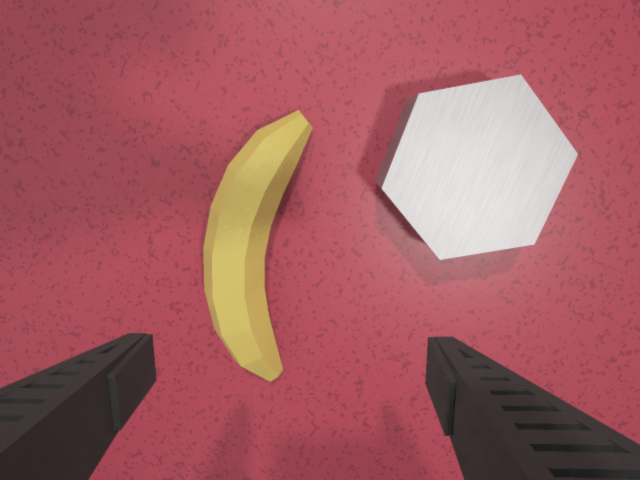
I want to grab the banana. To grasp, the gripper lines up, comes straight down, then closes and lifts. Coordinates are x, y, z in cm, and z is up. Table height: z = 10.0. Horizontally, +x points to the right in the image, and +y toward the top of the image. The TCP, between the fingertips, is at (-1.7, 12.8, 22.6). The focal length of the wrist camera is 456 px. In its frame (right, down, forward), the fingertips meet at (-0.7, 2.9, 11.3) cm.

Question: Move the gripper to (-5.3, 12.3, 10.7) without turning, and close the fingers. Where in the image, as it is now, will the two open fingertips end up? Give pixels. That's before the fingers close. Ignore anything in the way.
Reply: (175, 253) and (306, 254)

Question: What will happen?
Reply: It's held firmly, and lifts cleanly.

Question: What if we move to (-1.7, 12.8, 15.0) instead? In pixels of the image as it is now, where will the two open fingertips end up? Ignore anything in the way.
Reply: (225, 269) and (388, 271)

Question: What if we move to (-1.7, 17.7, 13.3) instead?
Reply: (229, 145) and (387, 145)

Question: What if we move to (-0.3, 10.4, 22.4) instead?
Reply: (218, 435) and (473, 439)

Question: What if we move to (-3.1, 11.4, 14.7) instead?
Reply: (196, 298) and (353, 300)

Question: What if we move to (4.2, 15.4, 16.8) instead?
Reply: (373, 215) and (562, 216)

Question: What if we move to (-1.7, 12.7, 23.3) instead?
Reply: (145, 371) and (431, 375)

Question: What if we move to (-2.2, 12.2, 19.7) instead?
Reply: (176, 330) and (389, 332)
